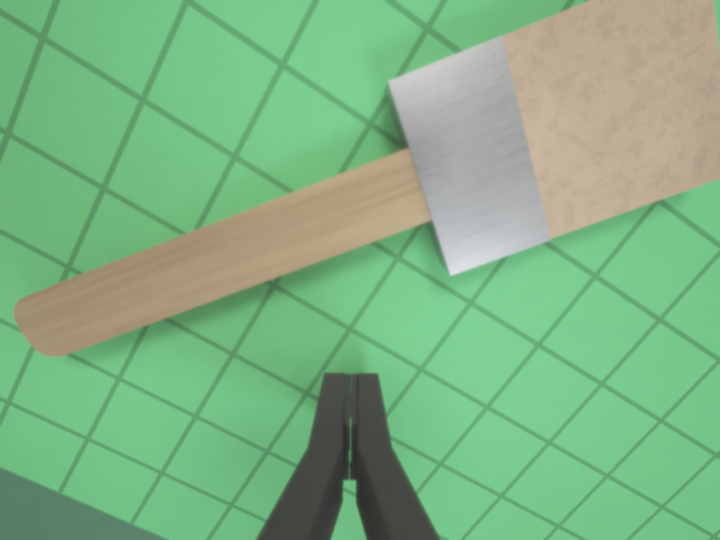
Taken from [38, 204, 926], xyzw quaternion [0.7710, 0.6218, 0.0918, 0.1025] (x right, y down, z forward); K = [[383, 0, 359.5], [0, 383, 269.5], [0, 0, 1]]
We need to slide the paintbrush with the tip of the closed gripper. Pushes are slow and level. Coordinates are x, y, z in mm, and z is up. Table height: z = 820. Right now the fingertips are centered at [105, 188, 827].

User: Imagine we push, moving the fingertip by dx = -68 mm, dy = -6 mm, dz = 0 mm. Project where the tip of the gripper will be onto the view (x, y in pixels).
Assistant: [269, 175]

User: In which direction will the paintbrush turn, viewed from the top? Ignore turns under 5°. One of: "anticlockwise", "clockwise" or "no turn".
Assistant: clockwise
